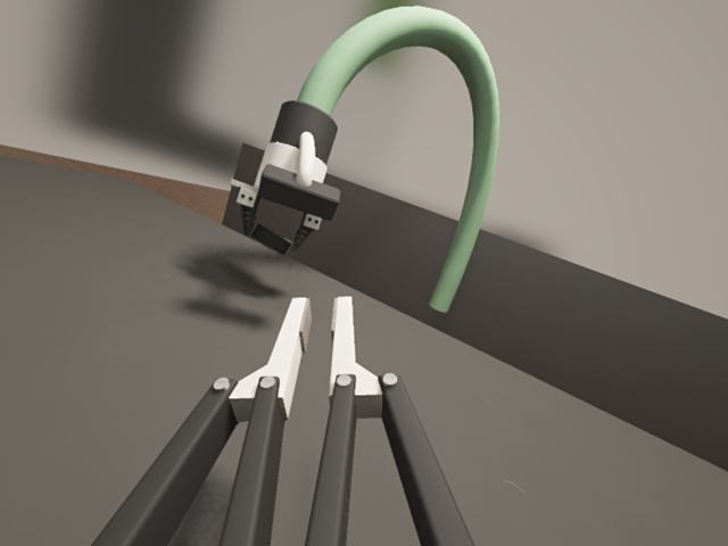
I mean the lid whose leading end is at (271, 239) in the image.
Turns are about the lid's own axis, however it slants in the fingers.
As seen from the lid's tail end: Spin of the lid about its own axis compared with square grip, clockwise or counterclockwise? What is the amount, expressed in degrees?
Counterclockwise, 14.5°
